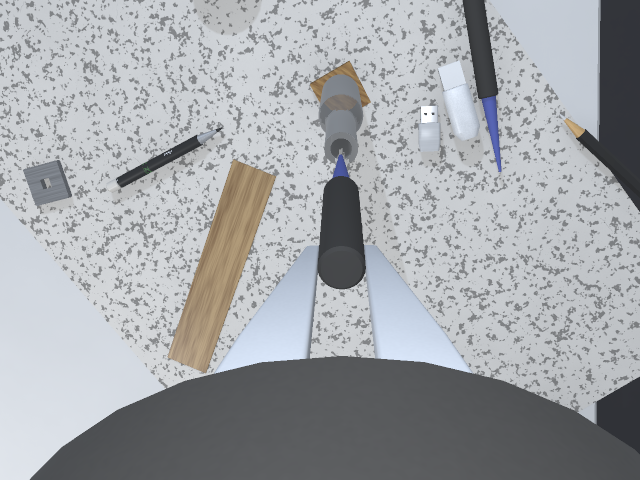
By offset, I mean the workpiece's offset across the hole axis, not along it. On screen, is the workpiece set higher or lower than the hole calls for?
lower
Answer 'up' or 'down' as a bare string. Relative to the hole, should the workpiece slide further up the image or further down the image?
up
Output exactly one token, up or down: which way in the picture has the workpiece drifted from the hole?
down
